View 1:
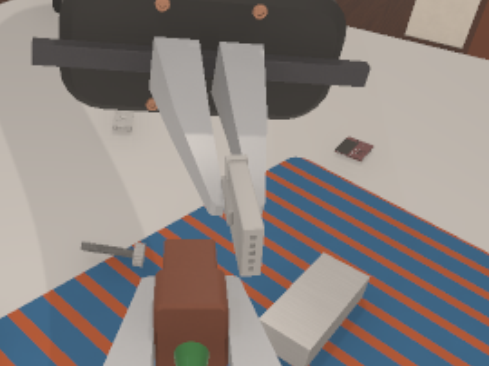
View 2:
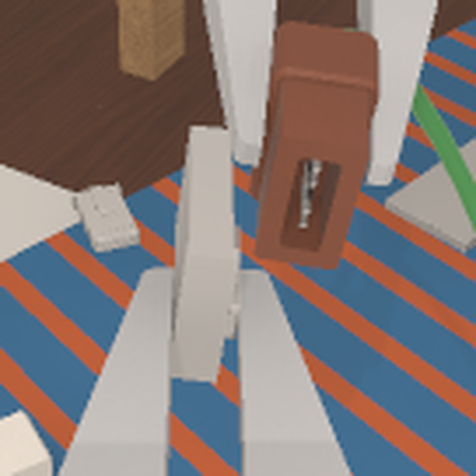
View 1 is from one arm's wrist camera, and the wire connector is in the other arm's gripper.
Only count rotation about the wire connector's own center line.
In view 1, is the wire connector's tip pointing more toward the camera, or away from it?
toward

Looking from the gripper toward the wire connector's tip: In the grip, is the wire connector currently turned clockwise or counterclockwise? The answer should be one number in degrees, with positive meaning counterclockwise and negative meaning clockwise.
-8

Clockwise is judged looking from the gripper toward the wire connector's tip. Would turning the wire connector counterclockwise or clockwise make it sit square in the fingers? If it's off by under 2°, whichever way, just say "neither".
counterclockwise
